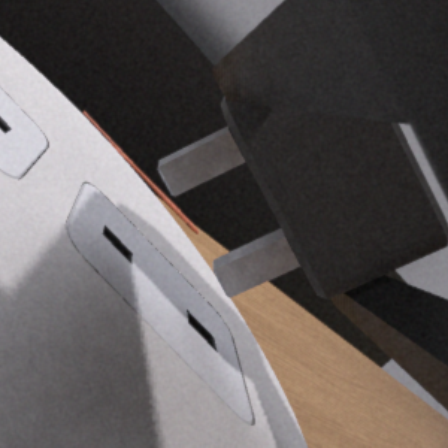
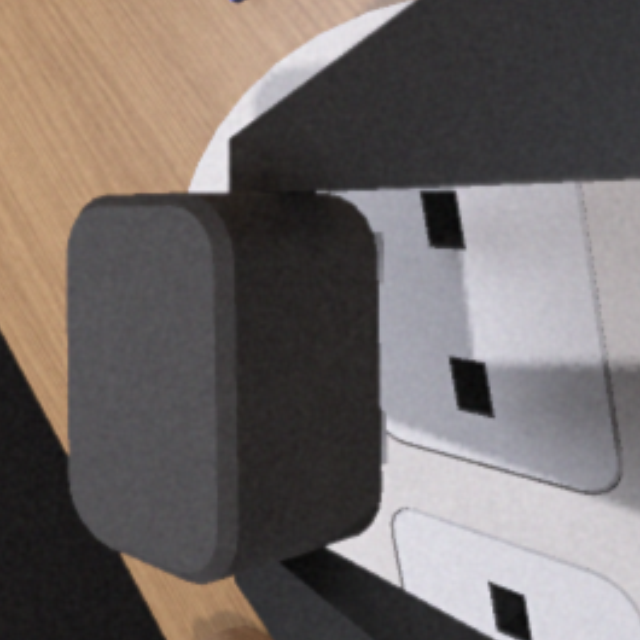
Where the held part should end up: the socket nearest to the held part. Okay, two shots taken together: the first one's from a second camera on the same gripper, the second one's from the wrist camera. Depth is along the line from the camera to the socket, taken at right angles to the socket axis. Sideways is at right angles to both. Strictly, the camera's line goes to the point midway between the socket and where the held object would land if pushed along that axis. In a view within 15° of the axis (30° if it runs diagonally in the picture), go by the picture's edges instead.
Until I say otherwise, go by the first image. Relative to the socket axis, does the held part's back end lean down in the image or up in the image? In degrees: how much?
Down, 16°
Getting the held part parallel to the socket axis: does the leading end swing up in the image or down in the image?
Down
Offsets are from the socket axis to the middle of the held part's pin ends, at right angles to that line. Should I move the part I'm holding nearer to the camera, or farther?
I should move it nearer.
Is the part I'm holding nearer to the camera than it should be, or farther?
It's farther than it should be.
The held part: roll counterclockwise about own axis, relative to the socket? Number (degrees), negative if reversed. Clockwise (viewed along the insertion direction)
1
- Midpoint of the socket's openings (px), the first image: (160, 287)
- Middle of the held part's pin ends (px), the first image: (192, 230)
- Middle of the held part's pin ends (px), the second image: (373, 345)
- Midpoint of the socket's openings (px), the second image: (457, 304)
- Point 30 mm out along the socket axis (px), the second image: (288, 390)
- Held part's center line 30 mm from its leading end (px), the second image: (200, 369)
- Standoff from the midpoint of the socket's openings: 10.6 mm
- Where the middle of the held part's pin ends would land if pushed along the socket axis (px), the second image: (427, 317)
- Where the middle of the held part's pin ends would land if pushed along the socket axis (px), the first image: (150, 267)
